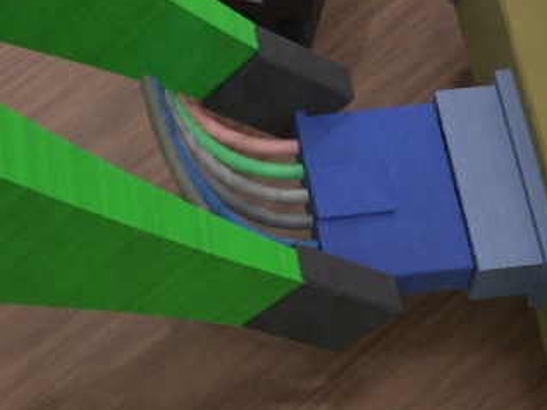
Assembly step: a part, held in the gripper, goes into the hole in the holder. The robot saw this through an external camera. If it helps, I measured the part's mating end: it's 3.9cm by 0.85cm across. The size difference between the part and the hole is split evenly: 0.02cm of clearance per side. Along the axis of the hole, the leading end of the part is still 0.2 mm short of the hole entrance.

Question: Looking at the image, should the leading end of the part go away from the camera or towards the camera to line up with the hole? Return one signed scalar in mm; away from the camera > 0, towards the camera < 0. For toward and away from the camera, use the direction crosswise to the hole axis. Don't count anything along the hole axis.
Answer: -0.1
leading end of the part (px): (450, 193)
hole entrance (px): (451, 194)
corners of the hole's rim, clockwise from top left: (435, 100), (476, 268), (468, 291), (428, 127)
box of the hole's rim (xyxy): [428, 100, 476, 291]
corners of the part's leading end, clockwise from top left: (433, 101), (475, 266), (467, 289), (427, 126)
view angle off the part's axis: 75 deg
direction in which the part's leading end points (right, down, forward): [0.99, -0.12, 0.06]
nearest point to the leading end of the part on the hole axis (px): (450, 194)
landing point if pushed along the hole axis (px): (451, 193)
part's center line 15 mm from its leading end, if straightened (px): (375, 201)
